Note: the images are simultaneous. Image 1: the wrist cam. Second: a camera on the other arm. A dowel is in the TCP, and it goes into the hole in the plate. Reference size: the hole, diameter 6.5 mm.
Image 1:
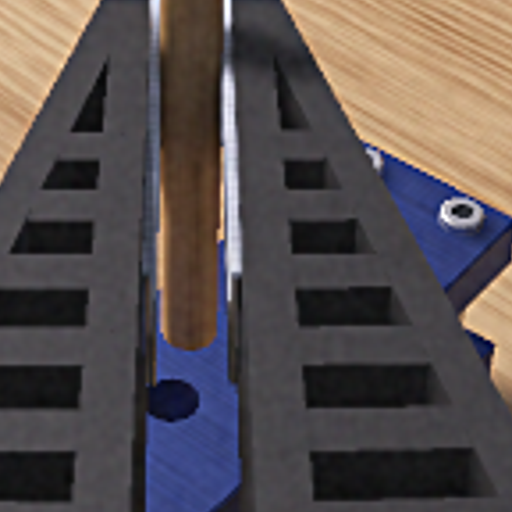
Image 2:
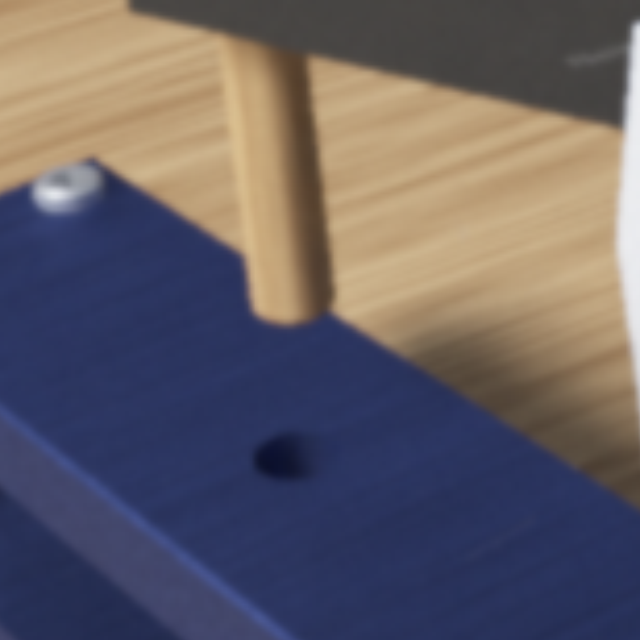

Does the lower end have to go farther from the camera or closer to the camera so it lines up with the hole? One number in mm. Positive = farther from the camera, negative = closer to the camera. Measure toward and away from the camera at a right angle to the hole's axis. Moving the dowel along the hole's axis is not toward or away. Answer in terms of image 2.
-1.9
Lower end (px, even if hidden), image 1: (189, 335)
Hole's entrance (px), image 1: (171, 400)
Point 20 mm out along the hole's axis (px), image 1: (169, 270)
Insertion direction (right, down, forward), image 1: [-0.01, 0.79, 0.61]
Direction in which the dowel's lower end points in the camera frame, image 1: [-0.02, 0.80, 0.60]
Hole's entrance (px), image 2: (298, 455)
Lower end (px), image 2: (296, 309)
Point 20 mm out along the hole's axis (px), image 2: (268, 208)
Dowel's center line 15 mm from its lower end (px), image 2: (271, 117)
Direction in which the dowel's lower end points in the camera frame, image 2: [0.11, 0.87, 0.47]
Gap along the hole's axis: 10.8 mm
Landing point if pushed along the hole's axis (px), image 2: (311, 440)
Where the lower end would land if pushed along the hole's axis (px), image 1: (189, 402)
